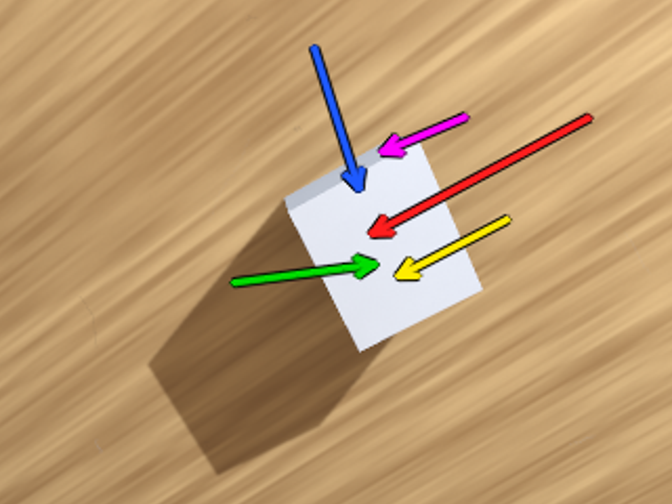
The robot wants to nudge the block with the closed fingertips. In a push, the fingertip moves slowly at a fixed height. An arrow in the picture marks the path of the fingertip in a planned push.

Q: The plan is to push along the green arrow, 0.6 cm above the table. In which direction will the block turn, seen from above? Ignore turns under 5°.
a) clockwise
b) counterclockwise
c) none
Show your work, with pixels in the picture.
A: The push goes from (234, 282) to (373, 264).
In the picture, it goes mostly right.
The center of mass is at (378, 241). Projected to the push's height, it's at (372, 234).
The push's line passes below the center of mass.
Pushing right, below the center of mass, turns it counterclockwise.
Answer: b
